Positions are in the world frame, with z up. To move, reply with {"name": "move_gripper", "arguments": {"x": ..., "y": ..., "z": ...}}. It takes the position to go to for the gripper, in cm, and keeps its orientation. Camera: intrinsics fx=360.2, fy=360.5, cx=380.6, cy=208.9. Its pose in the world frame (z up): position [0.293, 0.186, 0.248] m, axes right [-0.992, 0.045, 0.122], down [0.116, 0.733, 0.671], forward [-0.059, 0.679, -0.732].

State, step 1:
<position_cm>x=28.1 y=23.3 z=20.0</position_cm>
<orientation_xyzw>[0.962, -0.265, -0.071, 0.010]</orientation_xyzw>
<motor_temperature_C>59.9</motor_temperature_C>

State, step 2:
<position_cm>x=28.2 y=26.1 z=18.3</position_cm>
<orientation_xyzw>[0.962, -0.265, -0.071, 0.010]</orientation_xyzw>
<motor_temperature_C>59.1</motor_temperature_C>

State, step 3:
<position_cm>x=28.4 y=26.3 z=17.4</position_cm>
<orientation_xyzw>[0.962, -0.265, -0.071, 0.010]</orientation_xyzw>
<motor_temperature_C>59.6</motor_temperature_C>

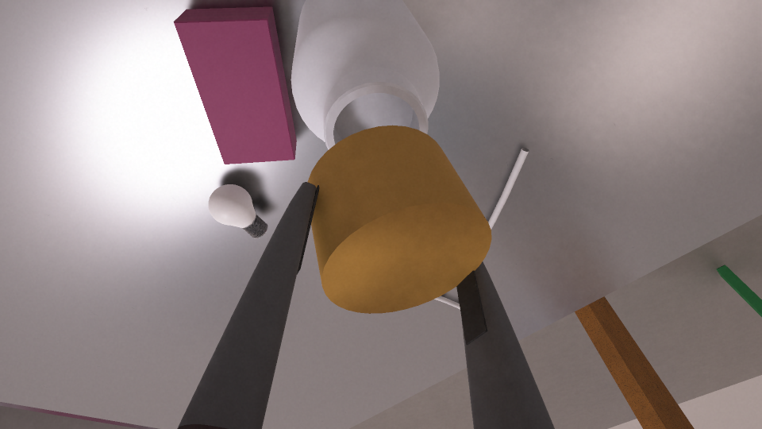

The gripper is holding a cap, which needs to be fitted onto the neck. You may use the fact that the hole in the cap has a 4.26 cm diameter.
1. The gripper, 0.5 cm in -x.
{"name": "move_gripper", "arguments": {"x": 27.9, "y": 26.3, "z": 17.4}}
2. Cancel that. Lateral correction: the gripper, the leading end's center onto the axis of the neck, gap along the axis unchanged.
{"name": "move_gripper", "arguments": {"x": 28.1, "y": 26.5, "z": 17.4}}
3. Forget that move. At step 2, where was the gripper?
x=28.2 y=26.1 z=18.3
